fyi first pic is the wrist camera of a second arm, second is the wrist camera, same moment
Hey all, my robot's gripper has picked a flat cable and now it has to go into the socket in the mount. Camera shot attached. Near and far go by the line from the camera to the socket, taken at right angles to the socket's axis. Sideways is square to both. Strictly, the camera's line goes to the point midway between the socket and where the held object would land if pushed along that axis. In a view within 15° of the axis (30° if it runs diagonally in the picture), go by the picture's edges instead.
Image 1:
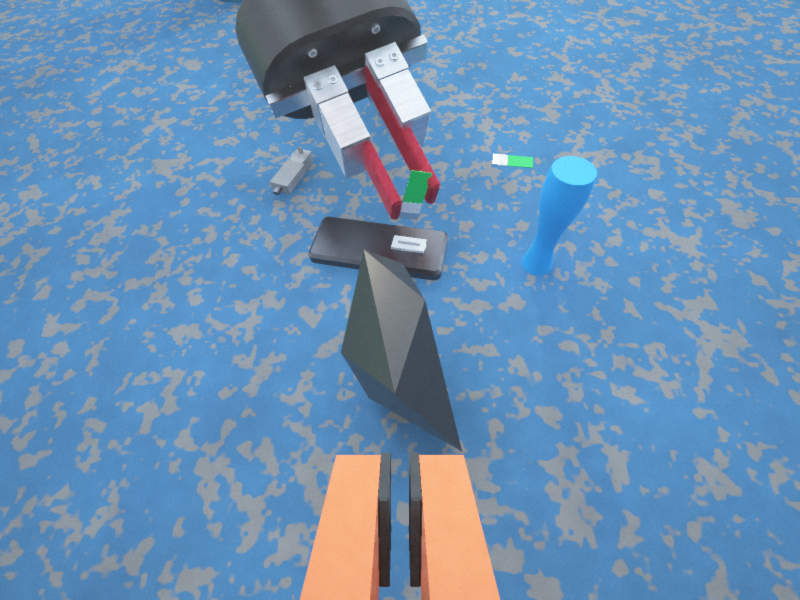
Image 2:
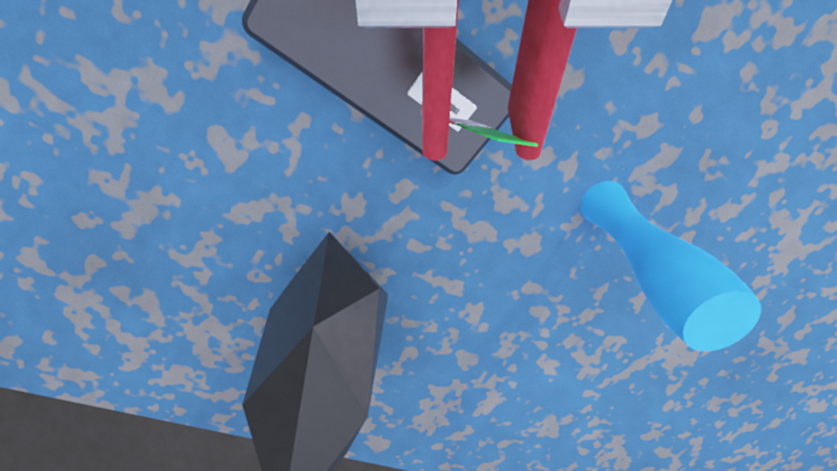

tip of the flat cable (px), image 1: (407, 218)
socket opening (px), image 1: (409, 243)
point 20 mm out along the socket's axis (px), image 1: (408, 218)
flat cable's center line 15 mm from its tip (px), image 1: (415, 194)
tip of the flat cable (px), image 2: (453, 119)
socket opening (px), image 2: (442, 101)
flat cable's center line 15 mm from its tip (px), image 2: (485, 130)
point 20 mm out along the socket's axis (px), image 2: (454, 121)
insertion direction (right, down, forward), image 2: [-0.10, -0.51, 0.85]
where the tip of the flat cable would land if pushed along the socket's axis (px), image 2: (441, 99)
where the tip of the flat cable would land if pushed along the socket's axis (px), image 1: (408, 242)
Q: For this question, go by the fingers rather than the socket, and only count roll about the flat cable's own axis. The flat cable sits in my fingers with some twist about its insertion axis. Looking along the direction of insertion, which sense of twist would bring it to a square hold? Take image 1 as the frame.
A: Counterclockwise
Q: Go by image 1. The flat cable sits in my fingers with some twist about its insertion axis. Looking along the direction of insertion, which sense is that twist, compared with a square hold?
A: Clockwise
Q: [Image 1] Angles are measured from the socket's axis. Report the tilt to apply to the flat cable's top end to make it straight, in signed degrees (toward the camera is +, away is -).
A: +13°
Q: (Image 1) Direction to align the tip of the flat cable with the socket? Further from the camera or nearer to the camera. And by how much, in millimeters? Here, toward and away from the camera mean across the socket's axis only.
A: 0.3 mm nearer
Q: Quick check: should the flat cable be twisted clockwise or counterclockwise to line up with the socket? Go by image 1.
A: clockwise
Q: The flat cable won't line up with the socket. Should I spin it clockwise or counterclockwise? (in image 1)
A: Spin it 23° clockwise.
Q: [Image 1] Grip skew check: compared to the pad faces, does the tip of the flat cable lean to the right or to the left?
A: left
